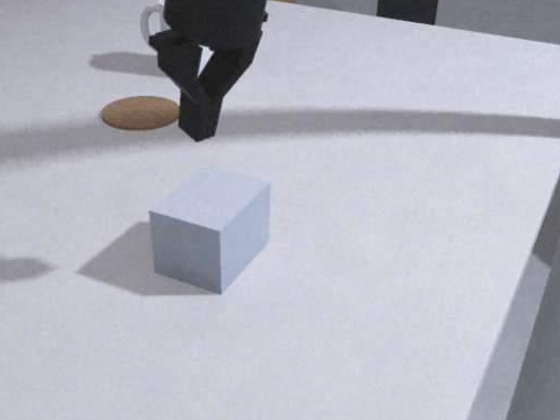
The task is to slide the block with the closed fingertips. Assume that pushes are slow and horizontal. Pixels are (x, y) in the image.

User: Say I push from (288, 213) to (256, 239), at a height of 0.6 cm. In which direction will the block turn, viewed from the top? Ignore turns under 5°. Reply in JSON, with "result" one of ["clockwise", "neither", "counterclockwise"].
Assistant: {"result": "clockwise"}
